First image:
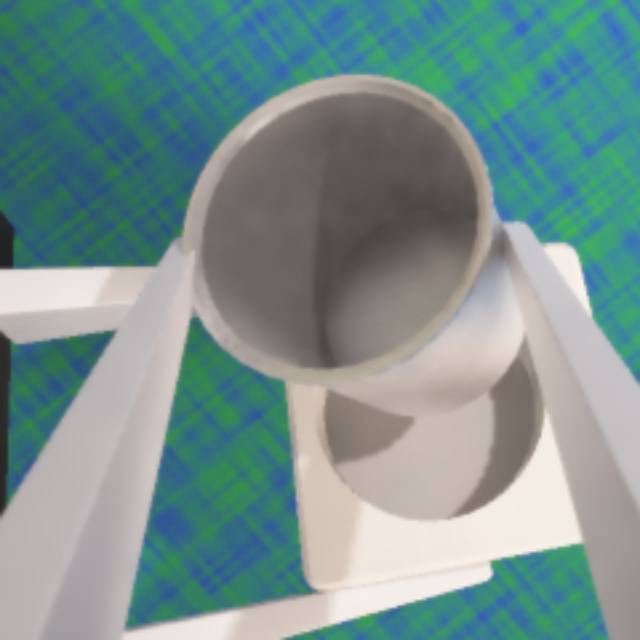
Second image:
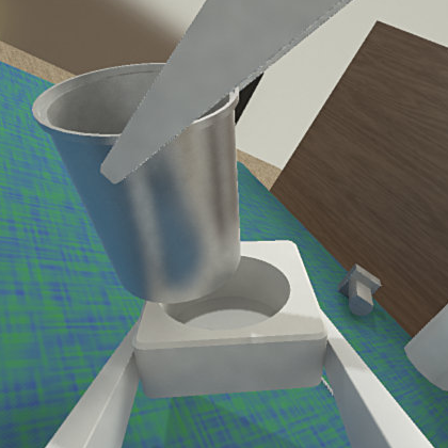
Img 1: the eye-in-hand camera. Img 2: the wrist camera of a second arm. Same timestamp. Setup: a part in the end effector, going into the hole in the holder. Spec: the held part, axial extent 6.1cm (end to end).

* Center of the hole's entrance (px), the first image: (429, 394)
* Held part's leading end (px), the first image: (423, 307)
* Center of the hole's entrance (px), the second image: (225, 286)
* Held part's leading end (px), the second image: (179, 256)
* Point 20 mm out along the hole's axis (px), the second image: (223, 243)
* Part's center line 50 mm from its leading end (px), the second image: (149, 130)
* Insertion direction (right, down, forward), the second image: [-0.02, 0.86, 0.51]
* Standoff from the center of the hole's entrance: 14.3 mm
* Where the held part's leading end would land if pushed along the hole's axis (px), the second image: (183, 286)
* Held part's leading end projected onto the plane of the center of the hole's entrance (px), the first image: (423, 321)
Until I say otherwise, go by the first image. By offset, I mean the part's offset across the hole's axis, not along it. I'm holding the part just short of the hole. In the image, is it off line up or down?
up
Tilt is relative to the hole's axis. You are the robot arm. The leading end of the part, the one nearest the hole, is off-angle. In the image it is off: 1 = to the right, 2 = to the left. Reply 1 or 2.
1
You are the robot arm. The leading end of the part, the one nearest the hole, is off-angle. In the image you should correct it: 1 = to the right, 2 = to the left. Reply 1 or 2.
2
